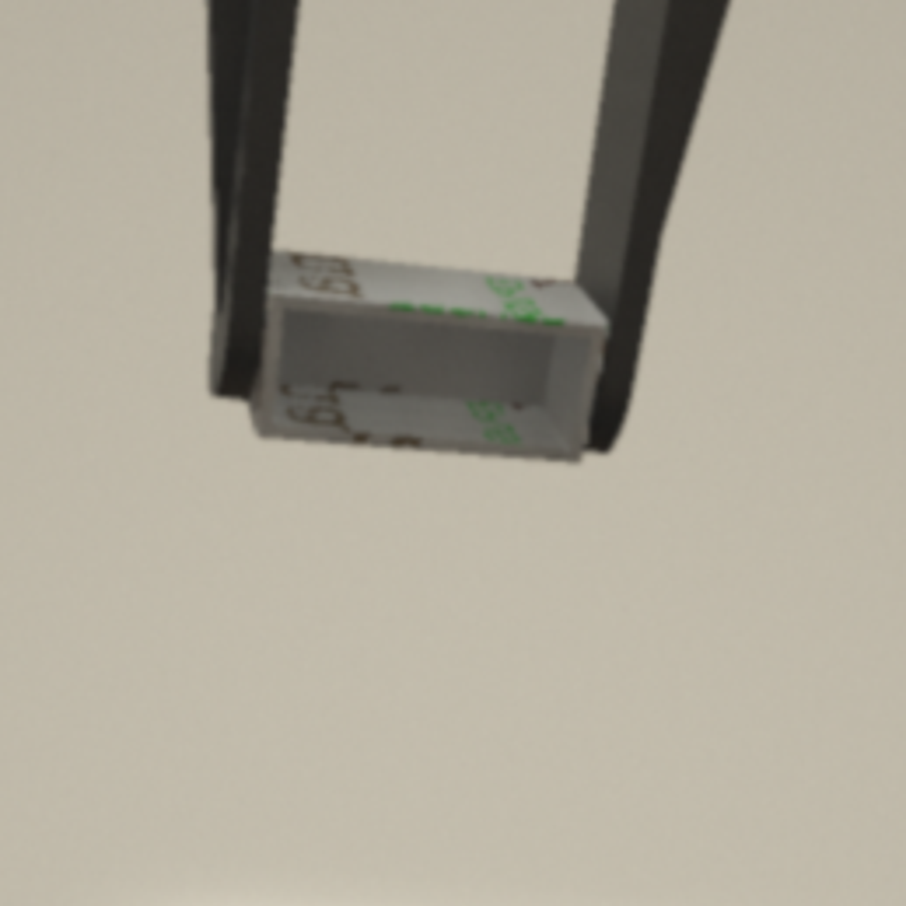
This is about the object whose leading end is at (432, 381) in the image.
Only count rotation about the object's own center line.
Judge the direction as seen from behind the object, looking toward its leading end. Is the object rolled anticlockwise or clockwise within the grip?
clockwise

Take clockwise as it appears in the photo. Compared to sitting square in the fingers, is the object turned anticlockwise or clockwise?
anticlockwise

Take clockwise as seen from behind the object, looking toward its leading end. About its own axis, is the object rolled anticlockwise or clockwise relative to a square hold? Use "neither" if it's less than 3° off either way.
clockwise

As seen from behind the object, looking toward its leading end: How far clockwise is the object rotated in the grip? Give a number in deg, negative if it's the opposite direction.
4

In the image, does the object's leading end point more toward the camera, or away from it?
toward
